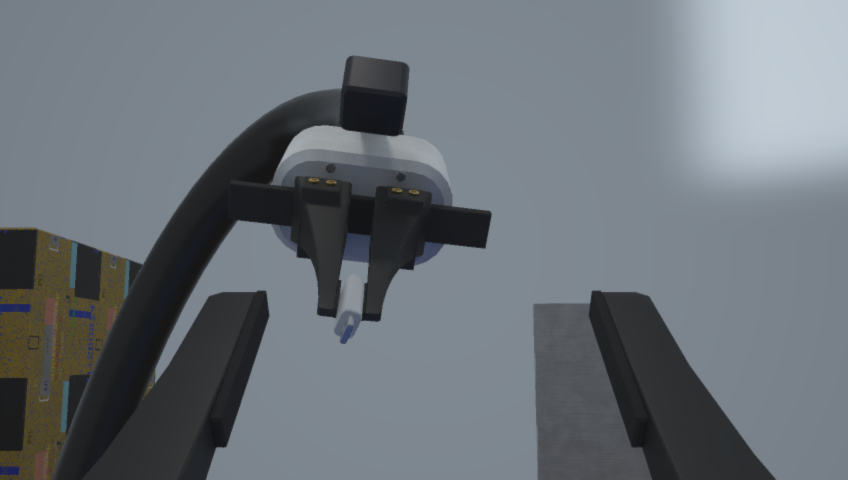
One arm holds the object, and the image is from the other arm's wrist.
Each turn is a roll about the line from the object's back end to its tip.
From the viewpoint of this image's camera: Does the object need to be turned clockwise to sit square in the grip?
no

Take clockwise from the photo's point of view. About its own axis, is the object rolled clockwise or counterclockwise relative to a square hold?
clockwise
